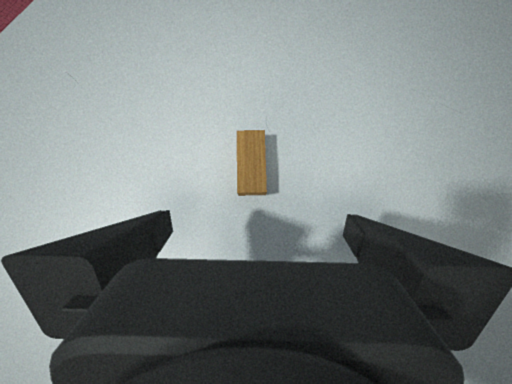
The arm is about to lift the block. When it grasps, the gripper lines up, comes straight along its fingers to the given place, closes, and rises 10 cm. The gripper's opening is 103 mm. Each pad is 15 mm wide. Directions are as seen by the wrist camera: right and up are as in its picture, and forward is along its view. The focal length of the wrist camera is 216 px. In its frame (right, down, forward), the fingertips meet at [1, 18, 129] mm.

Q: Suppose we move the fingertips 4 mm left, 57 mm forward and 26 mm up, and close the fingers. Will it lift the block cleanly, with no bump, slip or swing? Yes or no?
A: Yes
